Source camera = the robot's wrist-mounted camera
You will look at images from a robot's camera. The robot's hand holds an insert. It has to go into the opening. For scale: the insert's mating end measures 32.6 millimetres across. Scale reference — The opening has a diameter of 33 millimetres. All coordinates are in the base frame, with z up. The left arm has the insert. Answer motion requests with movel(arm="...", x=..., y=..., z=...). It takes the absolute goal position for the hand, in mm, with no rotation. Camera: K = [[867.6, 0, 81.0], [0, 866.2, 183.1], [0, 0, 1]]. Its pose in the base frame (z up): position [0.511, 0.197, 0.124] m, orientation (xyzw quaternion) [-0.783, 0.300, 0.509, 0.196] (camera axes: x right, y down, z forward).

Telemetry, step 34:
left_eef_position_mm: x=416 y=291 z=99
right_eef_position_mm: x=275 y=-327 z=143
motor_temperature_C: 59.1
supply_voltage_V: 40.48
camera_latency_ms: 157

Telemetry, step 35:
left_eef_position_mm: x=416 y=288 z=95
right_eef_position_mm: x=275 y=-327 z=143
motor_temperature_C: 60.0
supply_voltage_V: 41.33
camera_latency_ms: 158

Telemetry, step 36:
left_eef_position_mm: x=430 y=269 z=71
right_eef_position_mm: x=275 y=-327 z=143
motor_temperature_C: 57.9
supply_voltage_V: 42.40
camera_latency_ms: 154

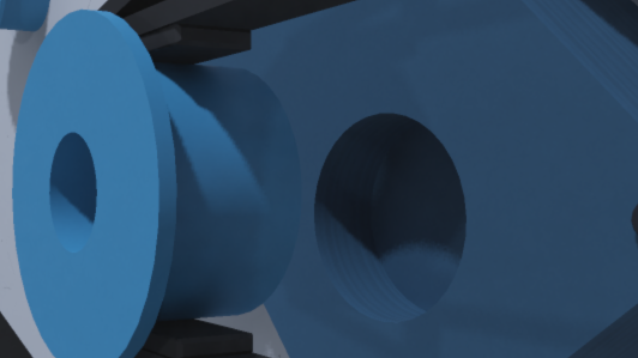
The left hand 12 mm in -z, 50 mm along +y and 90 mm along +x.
movel(arm="left", x=520, y=319, z=59)
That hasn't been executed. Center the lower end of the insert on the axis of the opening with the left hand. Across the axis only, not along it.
movel(arm="left", x=420, y=272, z=71)
